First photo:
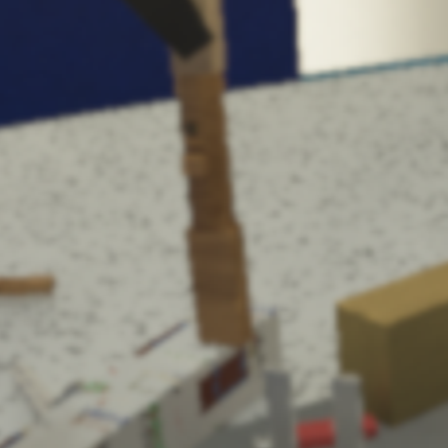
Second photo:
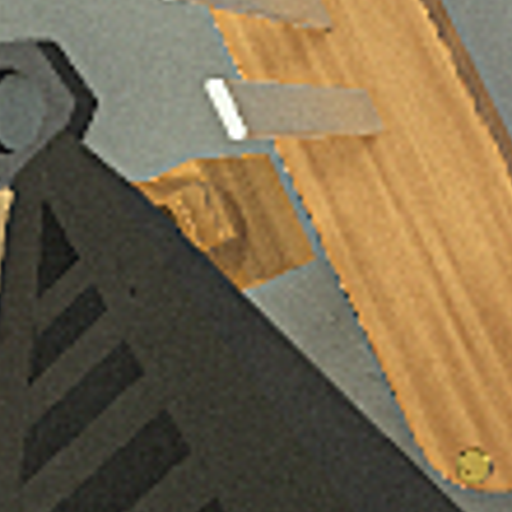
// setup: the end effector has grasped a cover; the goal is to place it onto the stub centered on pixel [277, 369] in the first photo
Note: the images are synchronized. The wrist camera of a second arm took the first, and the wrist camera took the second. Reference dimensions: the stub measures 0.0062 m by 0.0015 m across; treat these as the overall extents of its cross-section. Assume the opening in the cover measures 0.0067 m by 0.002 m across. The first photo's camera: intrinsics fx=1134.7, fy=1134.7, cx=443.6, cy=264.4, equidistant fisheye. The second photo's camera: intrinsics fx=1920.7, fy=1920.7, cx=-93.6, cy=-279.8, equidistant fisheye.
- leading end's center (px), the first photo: (226, 340)
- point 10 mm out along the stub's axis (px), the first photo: (273, 324)
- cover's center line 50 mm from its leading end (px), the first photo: (201, 101)
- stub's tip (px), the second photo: (226, 108)
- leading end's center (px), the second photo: (263, 218)
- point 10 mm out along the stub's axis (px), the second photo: (196, 108)
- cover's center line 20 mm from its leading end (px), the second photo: (205, 232)
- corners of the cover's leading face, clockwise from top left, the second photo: (209, 179), (267, 151), (317, 257), (258, 285)
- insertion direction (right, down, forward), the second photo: [0.41, 0.20, 0.89]
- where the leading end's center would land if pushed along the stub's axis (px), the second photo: (276, 215)
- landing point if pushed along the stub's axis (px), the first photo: (229, 363)
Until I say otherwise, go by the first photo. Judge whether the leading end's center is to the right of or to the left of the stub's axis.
left
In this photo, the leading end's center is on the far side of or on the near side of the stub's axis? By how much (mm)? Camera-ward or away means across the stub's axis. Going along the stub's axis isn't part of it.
far side, 4.9 mm
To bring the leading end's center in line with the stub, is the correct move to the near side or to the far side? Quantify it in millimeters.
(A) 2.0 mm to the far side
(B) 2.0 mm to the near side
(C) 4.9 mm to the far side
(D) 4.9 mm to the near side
D
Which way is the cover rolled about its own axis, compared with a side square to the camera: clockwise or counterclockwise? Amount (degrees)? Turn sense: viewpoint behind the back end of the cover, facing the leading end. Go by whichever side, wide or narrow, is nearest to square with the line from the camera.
Can't tell exactly from this view: somewhere between 55 degrees clockwise and 19 degrees clockwise. I'd look again from closer, or from another side.
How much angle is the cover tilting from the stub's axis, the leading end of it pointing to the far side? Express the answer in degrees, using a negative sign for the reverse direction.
0
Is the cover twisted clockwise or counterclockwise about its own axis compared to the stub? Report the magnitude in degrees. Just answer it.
clockwise, 1 degree
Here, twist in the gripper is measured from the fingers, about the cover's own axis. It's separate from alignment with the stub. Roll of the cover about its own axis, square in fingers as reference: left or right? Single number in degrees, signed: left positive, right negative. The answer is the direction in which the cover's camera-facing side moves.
19
